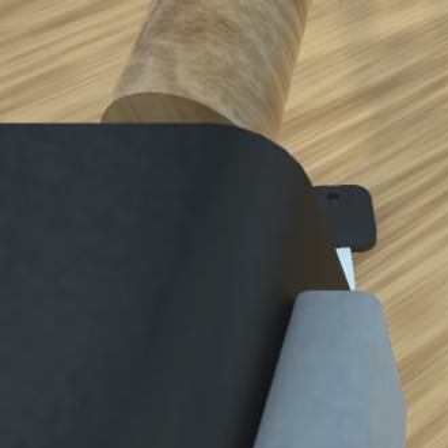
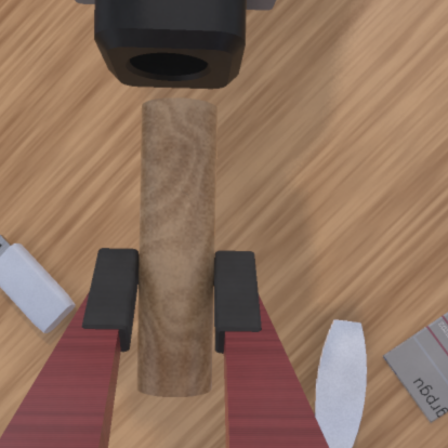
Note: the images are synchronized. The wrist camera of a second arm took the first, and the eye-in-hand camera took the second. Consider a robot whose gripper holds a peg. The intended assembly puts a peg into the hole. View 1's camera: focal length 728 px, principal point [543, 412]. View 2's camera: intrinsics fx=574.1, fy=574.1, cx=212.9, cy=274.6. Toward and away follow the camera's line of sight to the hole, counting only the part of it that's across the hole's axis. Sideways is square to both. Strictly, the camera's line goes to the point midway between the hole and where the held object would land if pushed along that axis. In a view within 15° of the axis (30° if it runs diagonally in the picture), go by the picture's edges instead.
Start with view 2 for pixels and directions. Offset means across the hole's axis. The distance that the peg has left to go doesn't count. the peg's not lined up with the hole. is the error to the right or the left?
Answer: to the right
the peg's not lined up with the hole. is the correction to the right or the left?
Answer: to the left
